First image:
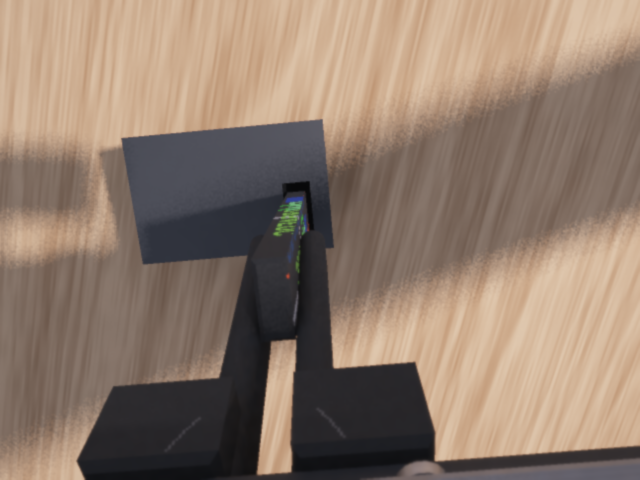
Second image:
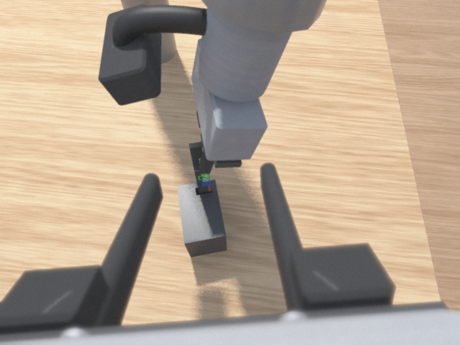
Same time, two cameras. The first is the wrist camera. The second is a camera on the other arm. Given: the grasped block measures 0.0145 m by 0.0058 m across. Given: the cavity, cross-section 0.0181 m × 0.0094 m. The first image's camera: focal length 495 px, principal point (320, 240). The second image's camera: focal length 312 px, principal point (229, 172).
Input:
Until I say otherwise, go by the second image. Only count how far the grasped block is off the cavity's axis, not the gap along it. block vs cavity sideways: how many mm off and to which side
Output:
1.4 mm, right
